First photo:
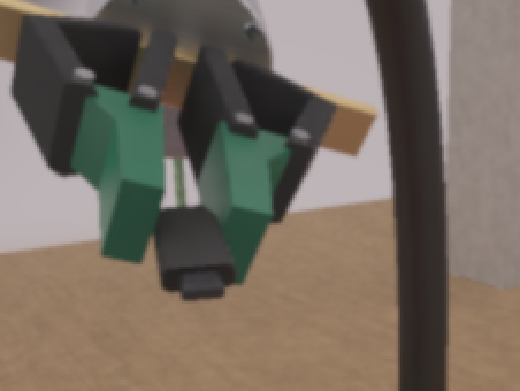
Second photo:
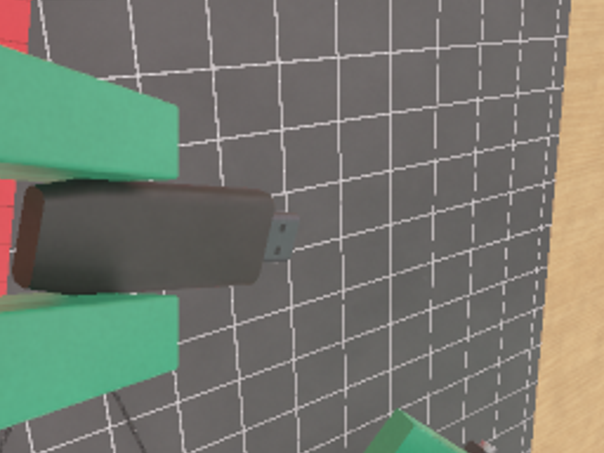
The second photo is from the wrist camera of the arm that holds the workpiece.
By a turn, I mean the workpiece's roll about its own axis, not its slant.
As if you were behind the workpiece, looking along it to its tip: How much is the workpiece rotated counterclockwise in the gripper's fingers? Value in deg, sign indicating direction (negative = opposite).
-19
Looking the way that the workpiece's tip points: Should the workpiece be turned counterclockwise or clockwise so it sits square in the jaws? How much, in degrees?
19 degrees counterclockwise
